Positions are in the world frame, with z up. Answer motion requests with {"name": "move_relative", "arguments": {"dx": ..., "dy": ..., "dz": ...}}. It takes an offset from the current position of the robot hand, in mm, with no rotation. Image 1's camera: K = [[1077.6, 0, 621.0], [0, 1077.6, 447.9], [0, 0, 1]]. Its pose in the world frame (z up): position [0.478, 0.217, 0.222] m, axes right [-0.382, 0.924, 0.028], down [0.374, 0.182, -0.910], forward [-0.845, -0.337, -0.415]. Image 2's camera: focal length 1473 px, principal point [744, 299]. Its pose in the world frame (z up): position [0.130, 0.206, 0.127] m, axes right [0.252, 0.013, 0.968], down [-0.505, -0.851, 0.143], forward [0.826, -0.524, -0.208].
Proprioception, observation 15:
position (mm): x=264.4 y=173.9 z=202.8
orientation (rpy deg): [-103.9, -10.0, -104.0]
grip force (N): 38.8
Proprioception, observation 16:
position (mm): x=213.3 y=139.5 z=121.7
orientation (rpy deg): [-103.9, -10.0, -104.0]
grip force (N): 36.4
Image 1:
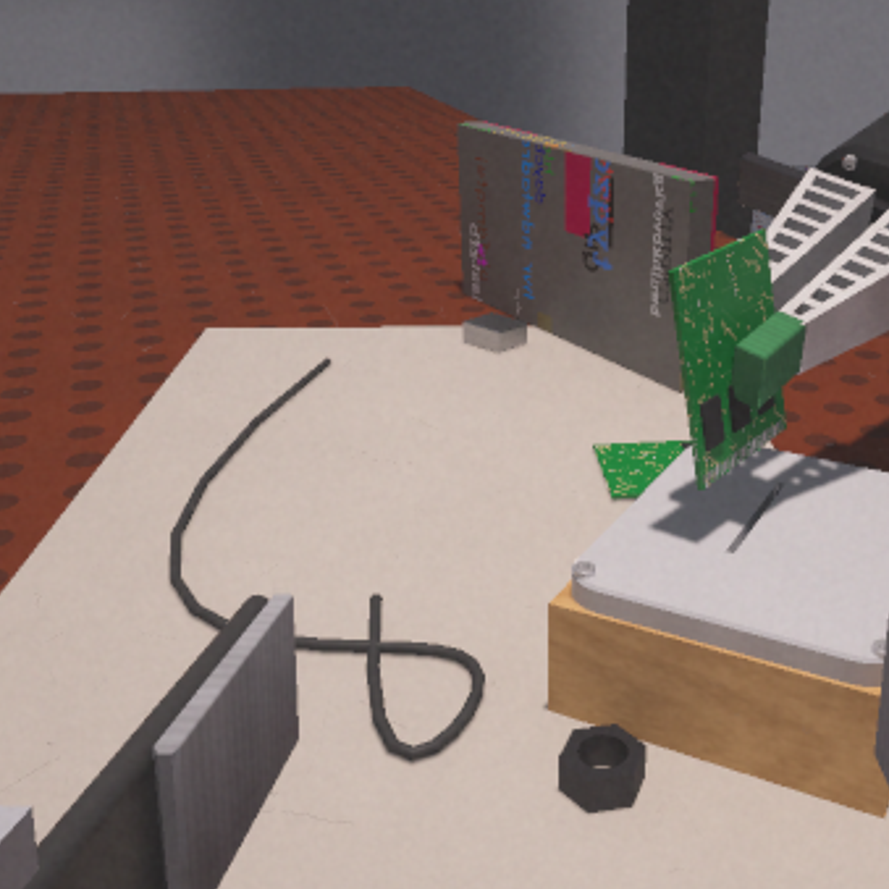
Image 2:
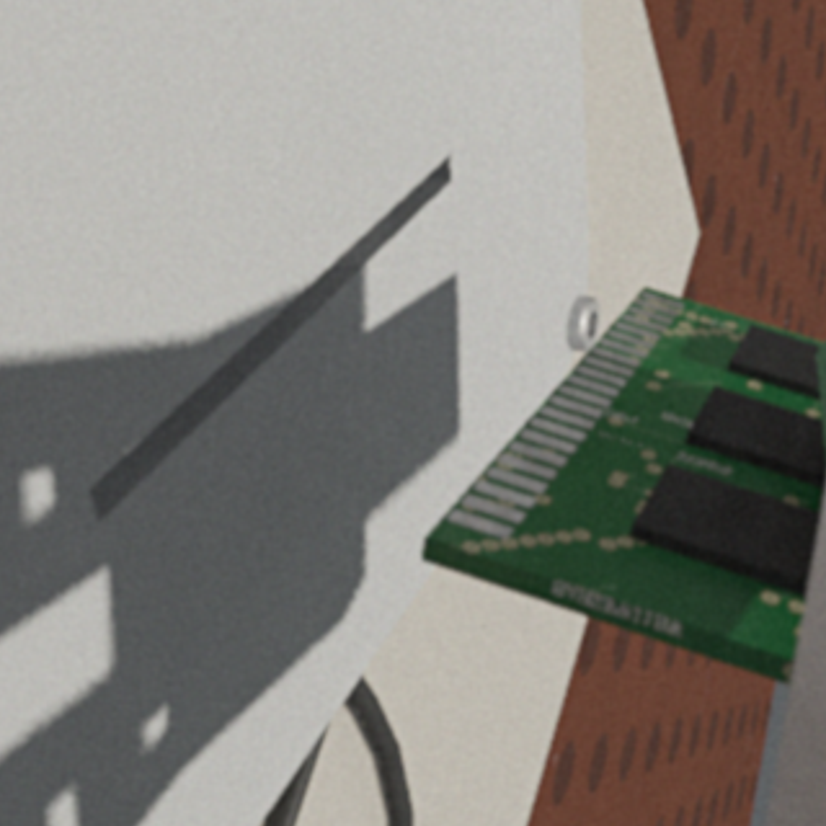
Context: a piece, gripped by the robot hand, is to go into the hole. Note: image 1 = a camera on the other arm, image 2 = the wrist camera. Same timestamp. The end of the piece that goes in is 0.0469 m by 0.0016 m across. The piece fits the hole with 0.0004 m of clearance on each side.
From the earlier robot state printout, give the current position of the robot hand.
x=213.3 y=139.5 z=121.7

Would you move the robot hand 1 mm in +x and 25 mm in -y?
{"name": "move_relative", "arguments": {"dx": 1.0, "dy": -25.0, "dz": 0.0}}

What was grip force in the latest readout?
36.4 N

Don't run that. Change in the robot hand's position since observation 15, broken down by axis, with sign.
x=-51.1 y=-34.4 z=-81.1
